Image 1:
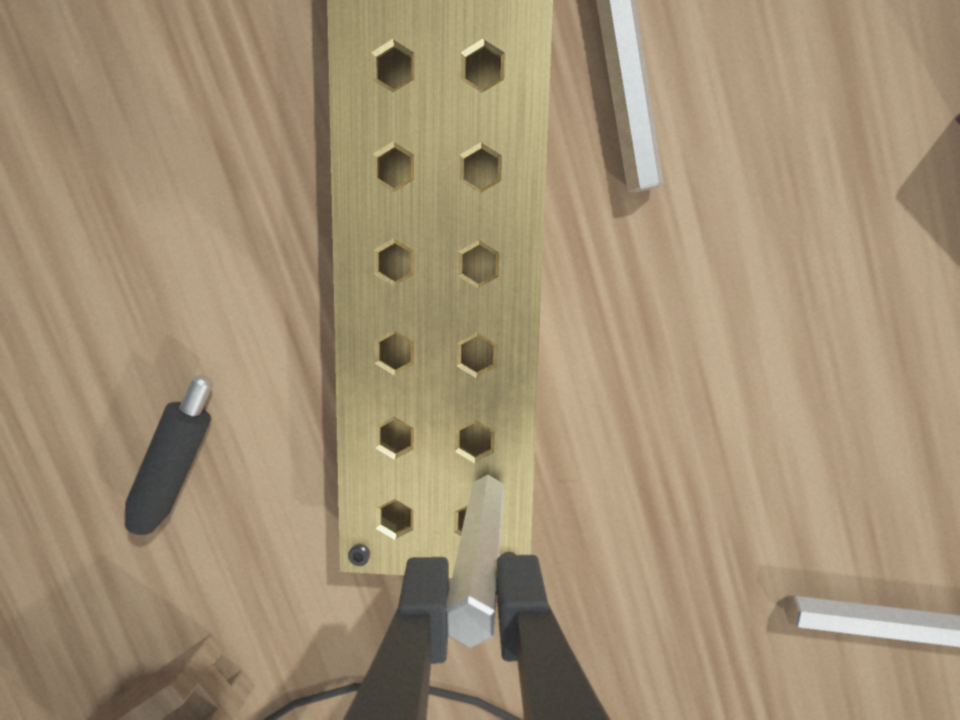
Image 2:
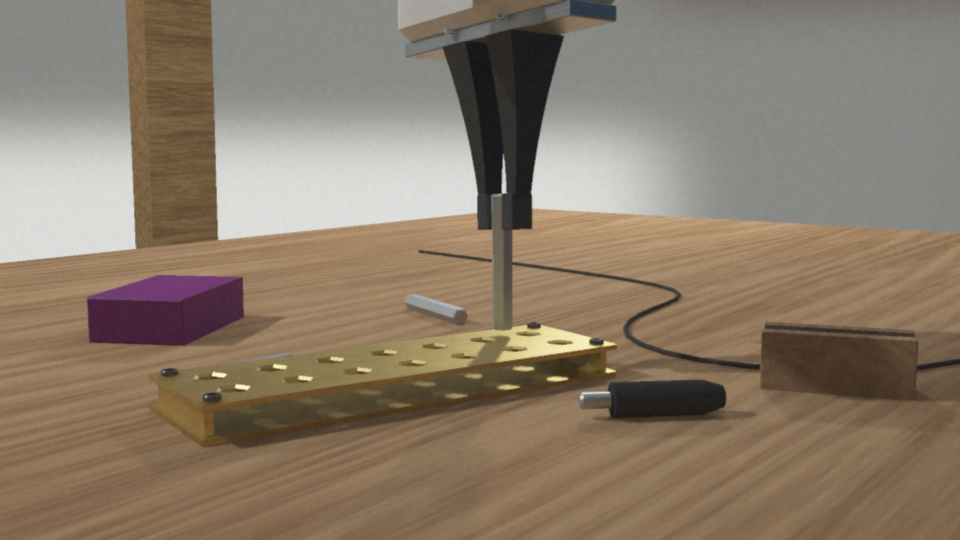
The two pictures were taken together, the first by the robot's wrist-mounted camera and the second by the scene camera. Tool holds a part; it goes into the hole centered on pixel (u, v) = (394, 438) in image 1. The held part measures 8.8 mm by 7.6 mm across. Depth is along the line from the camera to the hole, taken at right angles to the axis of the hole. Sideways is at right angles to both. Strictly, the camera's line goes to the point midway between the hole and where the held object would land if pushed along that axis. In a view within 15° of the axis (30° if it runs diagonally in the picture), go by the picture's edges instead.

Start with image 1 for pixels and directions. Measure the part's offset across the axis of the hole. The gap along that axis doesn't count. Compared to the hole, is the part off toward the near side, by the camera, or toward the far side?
Toward the far side, 3 mm.

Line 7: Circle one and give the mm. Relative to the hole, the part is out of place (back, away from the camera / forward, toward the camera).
Back, away from the camera, 3 mm

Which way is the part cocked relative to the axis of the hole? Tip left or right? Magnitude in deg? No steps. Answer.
0 deg

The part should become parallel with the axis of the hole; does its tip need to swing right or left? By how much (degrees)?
0 deg

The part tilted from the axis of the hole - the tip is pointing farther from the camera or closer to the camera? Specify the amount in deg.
1 deg farther

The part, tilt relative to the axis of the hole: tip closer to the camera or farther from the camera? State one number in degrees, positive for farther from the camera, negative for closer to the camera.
1

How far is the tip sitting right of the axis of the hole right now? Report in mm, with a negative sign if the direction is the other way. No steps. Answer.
27

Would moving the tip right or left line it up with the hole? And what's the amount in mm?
27 mm left
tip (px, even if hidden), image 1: (487, 490)
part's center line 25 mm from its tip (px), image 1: (481, 537)
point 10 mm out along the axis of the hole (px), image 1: (385, 450)
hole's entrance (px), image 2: (514, 348)
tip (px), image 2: (502, 328)
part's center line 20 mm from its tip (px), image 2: (502, 279)
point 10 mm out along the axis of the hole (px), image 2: (514, 322)
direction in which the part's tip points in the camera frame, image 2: [0.01, 0.99, 0.14]
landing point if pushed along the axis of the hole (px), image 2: (502, 335)
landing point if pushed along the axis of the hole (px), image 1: (488, 486)

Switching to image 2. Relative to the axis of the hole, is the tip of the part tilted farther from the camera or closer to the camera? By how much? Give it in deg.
1 deg farther

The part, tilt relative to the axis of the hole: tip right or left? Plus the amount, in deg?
0 deg
